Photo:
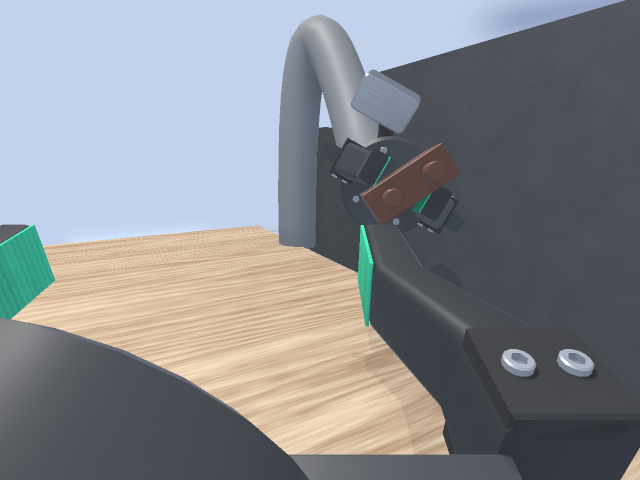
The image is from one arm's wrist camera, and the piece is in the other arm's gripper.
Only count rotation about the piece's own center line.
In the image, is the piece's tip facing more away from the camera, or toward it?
Toward
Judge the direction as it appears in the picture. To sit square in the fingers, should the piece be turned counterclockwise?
Yes
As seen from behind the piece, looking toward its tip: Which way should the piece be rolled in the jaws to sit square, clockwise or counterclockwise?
Clockwise
